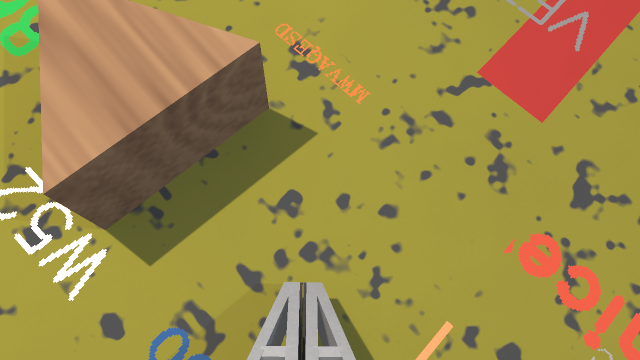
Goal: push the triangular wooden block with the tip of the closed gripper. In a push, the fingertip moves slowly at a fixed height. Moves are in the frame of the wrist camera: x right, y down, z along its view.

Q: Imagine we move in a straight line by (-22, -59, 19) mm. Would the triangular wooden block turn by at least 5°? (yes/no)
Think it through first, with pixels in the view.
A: The push goes from (302, 295) to (233, 92).
In the view, it goes mostly up.
The center of mass is at (138, 97). Projected to the push's height, it's at (150, 116).
The push's line passes right of the center of mass.
Pushing up, right of the center of mass, turns it counterclockwise.
Answer: yes
